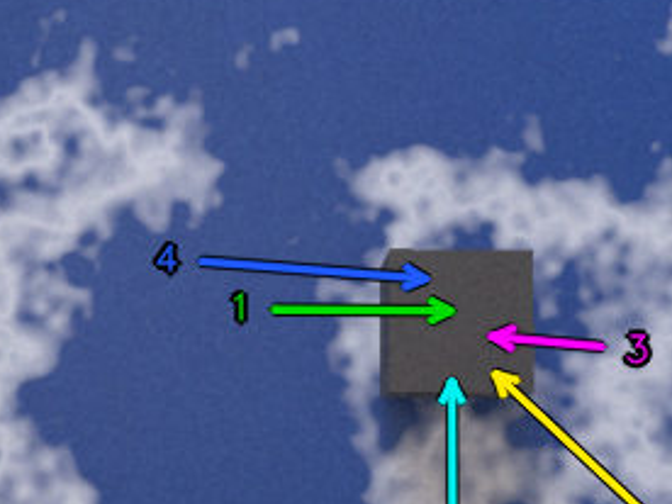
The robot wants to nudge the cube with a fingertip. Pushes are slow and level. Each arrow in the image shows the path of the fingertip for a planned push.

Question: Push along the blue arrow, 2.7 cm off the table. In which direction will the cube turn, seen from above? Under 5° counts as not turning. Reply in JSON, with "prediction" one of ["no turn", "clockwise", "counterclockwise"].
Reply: {"prediction": "clockwise"}
